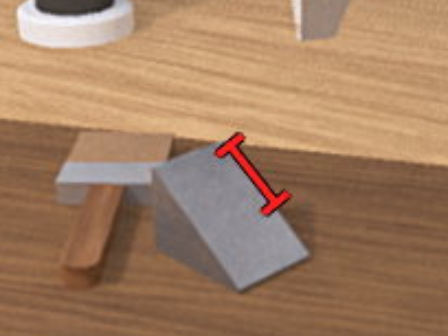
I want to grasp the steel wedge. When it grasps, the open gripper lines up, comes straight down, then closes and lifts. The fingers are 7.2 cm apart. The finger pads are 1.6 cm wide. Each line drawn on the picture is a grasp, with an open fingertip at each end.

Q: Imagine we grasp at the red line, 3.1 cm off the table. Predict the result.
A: It slips out of the fingers as they lift.
